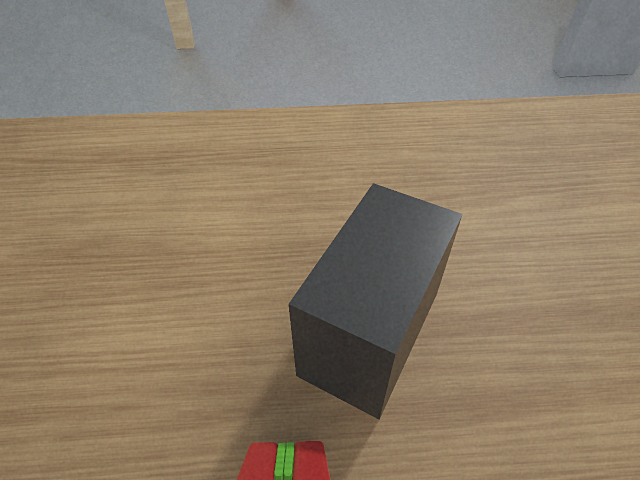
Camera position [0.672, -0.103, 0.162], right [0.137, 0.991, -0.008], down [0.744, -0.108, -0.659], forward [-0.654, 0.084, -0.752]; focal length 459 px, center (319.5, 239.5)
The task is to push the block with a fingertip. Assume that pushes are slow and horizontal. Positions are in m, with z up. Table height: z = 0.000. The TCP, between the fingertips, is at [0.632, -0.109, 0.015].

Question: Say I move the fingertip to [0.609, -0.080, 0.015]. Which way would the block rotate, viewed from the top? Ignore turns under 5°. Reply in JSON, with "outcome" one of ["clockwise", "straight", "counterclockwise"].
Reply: {"outcome": "counterclockwise"}

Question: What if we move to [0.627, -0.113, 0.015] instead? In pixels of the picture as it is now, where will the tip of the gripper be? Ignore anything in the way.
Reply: [272, 452]
